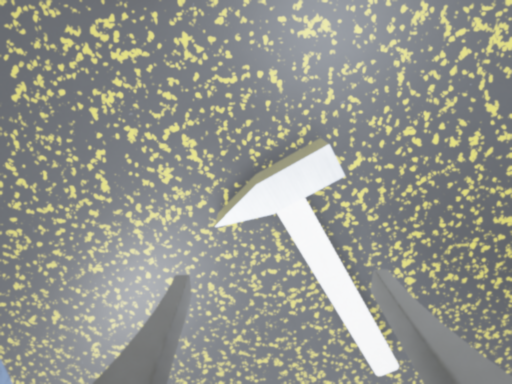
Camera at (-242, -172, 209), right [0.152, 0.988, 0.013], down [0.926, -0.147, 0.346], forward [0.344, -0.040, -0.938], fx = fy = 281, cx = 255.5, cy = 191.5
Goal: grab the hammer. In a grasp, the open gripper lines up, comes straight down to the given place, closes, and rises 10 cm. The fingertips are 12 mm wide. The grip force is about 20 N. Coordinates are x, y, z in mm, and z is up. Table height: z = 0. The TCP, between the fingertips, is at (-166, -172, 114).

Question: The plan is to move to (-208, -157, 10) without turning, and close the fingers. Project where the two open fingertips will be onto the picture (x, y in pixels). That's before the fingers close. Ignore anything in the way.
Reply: (227, 136) and (332, 134)

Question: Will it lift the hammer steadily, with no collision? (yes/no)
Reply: no
